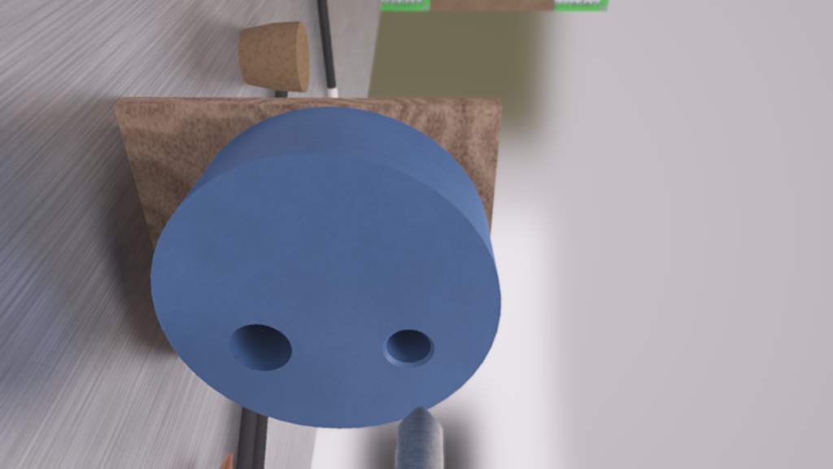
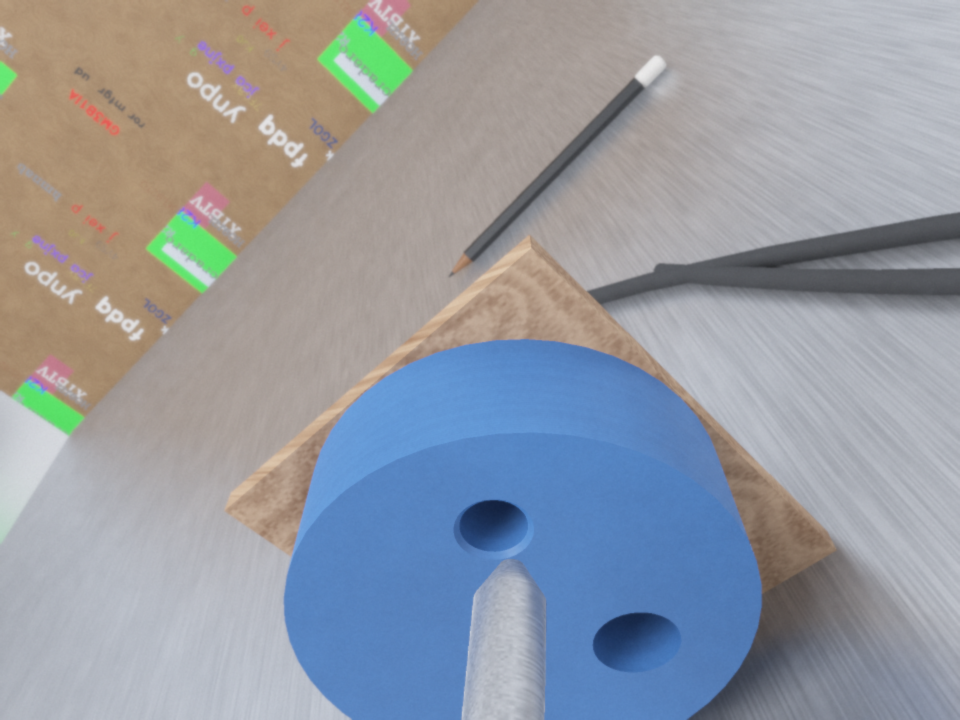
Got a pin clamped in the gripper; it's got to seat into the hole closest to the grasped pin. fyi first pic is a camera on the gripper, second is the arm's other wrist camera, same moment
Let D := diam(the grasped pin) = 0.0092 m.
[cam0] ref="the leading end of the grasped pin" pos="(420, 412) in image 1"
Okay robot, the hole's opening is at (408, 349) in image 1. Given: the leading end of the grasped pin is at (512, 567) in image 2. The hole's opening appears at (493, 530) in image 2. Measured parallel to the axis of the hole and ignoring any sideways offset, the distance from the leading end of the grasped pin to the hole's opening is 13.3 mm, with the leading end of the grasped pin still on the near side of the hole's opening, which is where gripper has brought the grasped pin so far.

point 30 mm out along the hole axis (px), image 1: (406, 464)
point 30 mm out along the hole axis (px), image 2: (496, 706)
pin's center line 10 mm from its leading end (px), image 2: (508, 633)
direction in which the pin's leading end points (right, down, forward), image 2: [0.08, -0.61, 0.79]
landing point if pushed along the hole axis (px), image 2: (509, 499)
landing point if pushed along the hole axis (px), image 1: (420, 367)
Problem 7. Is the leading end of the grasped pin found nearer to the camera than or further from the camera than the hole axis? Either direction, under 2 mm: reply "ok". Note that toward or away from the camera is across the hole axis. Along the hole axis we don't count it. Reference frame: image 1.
further
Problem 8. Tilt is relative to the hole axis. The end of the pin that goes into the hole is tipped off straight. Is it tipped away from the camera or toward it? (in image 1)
away
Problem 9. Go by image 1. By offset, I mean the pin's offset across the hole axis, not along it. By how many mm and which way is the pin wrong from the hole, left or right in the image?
3 mm right
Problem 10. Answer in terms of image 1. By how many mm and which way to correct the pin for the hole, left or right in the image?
3 mm left
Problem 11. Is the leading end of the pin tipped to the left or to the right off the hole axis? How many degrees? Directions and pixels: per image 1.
1.5 degrees right
